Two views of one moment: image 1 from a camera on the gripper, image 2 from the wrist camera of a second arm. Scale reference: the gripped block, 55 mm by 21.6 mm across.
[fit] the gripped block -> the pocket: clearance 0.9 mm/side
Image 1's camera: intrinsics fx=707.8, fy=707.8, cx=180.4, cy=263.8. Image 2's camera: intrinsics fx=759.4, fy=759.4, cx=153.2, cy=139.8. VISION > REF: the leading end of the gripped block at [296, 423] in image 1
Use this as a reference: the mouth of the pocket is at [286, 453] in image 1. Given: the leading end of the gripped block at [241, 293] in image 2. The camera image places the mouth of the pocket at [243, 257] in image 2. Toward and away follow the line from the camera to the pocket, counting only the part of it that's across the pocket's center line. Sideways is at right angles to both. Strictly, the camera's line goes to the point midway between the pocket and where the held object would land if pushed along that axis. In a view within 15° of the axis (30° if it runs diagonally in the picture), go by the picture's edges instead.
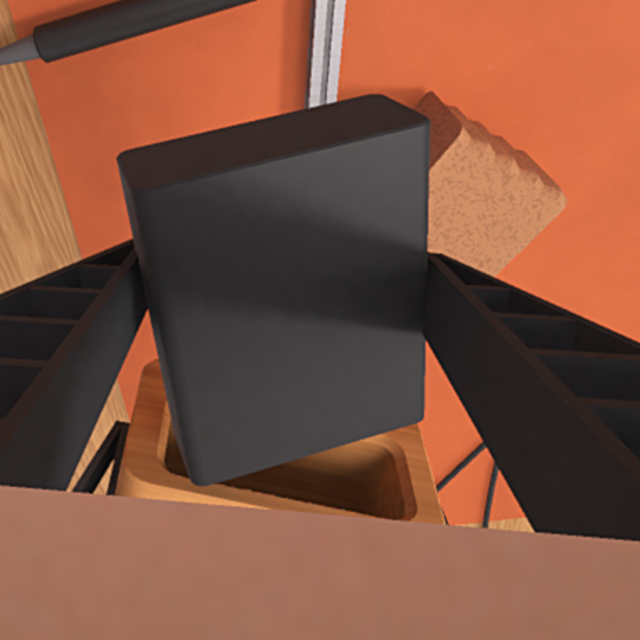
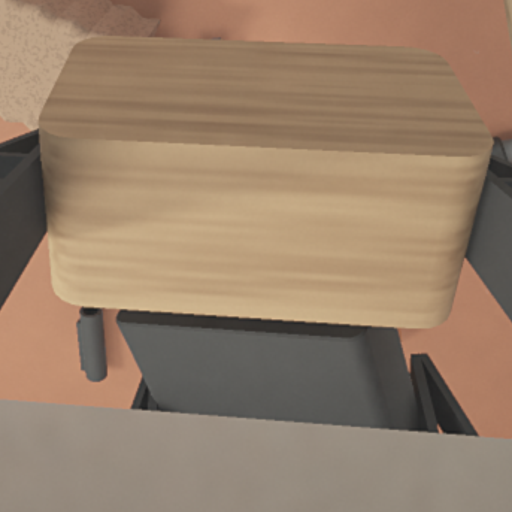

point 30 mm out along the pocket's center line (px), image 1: [322, 356]
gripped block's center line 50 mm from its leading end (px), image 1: [277, 233]
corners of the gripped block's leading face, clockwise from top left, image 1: [173, 427], [382, 367], [426, 420], [195, 489]
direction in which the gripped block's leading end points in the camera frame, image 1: [0.15, 0.86, 0.49]
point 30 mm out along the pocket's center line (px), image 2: [235, 365]
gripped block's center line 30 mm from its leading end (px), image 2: [278, 391]
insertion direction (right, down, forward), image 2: [0.00, -0.87, -0.49]
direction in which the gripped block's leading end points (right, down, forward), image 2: [-0.33, -0.83, -0.45]
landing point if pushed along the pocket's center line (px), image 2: [244, 256]
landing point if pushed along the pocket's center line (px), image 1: [285, 452]

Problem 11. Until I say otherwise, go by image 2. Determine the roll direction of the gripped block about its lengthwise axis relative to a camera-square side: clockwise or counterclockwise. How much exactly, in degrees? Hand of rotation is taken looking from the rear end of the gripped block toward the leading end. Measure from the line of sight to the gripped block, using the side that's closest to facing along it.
counterclockwise, 33°

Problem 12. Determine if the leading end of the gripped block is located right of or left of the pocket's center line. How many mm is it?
0 mm

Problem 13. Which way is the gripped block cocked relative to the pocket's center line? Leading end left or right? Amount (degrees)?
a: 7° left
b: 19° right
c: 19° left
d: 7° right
c

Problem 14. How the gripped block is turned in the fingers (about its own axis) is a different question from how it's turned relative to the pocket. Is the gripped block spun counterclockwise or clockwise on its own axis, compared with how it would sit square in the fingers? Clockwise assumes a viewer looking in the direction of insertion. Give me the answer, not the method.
counterclockwise

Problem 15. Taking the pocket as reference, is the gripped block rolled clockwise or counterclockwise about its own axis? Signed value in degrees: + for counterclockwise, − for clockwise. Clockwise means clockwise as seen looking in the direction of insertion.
+19
